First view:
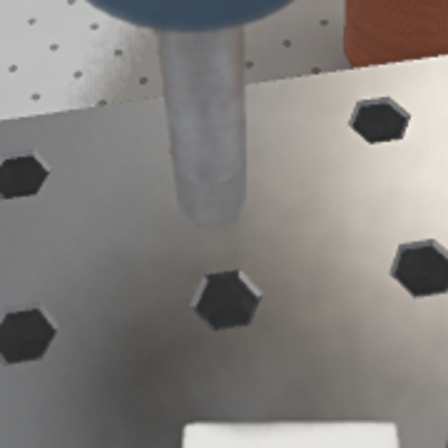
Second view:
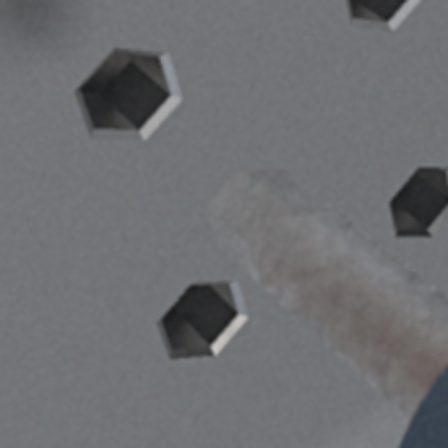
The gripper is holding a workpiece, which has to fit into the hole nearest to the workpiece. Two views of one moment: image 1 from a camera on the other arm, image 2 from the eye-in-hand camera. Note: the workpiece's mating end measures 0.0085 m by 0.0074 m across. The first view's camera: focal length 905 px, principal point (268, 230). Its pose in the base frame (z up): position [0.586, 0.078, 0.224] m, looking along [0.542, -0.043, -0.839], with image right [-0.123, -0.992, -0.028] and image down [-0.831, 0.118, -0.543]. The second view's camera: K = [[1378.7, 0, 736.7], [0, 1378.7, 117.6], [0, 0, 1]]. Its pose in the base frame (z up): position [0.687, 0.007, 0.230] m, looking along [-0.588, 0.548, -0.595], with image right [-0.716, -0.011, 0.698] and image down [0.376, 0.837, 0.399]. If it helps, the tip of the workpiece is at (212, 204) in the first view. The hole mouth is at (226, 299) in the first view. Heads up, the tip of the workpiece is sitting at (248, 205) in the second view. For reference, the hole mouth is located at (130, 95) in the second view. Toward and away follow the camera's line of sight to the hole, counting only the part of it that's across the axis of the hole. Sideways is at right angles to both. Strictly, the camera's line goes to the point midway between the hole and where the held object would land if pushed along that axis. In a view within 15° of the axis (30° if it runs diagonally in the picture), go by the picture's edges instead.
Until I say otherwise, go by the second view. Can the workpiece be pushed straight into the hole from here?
Yes. It's lined up and straight, so guide it straight in.
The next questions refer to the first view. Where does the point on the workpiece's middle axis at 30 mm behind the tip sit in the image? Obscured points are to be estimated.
(200, 26)
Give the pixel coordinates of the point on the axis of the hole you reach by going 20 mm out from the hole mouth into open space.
(215, 224)
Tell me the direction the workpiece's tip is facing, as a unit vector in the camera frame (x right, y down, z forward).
[-0.01, 0.55, 0.84]
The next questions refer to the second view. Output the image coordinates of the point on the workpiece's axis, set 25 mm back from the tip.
(406, 338)
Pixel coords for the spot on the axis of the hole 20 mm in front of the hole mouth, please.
(228, 182)
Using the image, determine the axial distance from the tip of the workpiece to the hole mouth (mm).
24 mm
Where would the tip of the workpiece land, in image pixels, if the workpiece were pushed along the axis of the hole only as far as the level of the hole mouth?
(127, 96)
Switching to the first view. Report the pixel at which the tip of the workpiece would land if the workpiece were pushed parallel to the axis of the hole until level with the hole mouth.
(225, 298)
